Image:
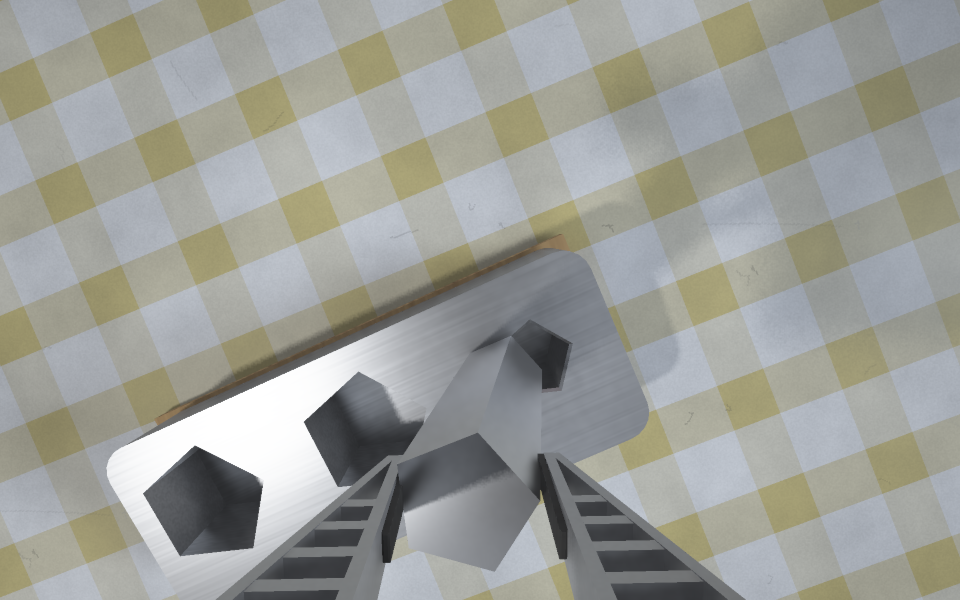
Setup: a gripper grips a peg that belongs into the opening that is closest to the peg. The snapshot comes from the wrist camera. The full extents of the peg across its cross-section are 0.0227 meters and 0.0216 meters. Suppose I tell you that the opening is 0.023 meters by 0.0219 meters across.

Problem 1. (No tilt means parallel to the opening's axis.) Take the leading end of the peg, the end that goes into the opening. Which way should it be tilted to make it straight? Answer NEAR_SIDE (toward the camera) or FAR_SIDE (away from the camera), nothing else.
NEAR_SIDE
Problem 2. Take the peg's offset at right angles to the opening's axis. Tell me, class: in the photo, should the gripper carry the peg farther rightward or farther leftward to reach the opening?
It should carry it farther rightward.
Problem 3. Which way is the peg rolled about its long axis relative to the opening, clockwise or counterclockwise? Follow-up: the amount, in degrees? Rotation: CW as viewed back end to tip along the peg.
Clockwise, 18°
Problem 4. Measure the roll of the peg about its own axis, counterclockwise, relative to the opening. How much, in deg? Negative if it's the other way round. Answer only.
-18
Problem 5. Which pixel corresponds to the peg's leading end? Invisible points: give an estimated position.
(503, 372)
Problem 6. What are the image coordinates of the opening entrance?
(533, 360)
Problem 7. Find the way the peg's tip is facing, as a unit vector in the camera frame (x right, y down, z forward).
[0.13, -0.12, 0.98]
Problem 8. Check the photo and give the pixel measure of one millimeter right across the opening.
3.2
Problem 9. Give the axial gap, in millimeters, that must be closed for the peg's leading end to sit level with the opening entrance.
1.7 mm
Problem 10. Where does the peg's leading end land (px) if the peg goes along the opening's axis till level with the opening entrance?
(502, 371)
